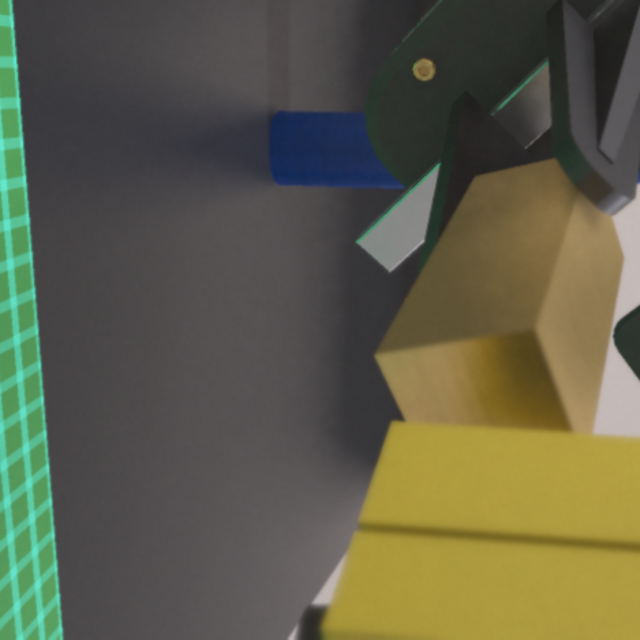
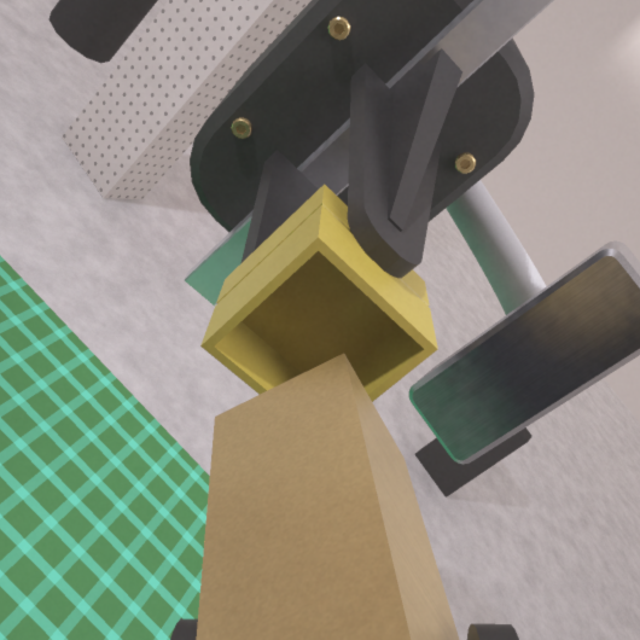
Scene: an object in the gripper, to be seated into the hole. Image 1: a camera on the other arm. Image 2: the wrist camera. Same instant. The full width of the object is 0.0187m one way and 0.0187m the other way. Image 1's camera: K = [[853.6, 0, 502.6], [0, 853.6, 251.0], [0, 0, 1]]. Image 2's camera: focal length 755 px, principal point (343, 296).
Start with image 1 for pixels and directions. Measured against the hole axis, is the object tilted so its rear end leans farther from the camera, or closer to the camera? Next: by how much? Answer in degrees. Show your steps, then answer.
Tip at (481, 411)
30 mm back along its center line: (531, 270)
If it were straight, that would be at (507, 279)
The difference has a component of 13.6 px closer to the camera
At about 6.27 px/mm, that's 13.6 / 6.27 = 2.2 mm
Its rear end leans asin(2.2 / 30) = 4° that way, so its tip points farther from the camera
=> Closer, 4 deg
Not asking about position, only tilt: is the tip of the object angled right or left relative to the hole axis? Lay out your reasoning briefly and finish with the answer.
Tip at (481, 411)
30 mm back along its center line: (531, 270)
If it were straight, that would be at (507, 279)
The difference has a component of 22.8 px right
At about 7.15 px/mm, that's 22.8 / 7.15 = 3.2 mm
Its rear end leans asin(3.2 / 30) = 6° that way, so its tip points left
=> Left
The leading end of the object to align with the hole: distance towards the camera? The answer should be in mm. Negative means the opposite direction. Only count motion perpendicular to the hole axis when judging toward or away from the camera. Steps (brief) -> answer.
Image 1: tip at (481, 411), hole at (518, 526)
Image 2: tip at (312, 438), hole at (319, 347)
Let g be the gap along the axis, d the offset away from image 1's camera, and s the offset to the right in image 1
s ≈ -5.6 mm
In image 1 it looks 11.4 mm out along the axis: 0.71 g - 0.71 d - 0.03 s = 11.4
In image 2 it looks 0.1 mm across the axis (right is positive): -0.83 d + 0.55 s = 0.1
Solving: g = 12.0 mm, d = -3.8 mm
=> -3.8
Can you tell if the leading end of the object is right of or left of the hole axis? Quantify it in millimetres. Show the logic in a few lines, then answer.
Tip at (481, 411), hole at (518, 526)
Gap along the axis ≈ 12.0 mm
Pushed straight in, it lands at (466, 488)
Its miss has a component of 57.5 px left
Scale that way ≈ 10.22 px/mm
Offset = 57.5 / 10.22 = 5.6 mm
=> Left, 5.6 mm
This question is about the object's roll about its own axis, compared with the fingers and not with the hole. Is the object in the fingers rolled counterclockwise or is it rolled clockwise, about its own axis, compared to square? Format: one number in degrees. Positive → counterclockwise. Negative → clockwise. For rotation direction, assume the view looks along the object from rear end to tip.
27
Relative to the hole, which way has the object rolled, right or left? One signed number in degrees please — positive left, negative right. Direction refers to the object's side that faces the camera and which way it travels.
18
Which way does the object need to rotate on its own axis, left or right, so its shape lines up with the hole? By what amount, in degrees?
Right, 18 deg
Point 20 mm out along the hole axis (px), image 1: (532, 403)
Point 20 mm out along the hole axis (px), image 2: (311, 432)
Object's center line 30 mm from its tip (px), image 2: (334, 616)
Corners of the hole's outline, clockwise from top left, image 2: (213, 346), (318, 250), (424, 349), (319, 433)
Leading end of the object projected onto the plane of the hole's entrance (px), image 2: (316, 388)
